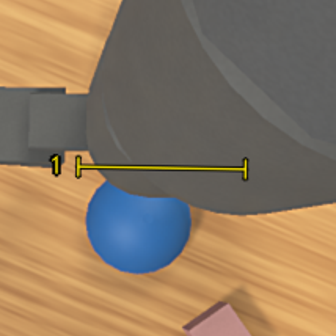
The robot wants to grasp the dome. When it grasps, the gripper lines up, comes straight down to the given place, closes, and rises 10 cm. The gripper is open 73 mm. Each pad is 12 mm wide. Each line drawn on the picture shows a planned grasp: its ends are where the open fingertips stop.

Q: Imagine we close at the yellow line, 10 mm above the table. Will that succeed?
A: No.
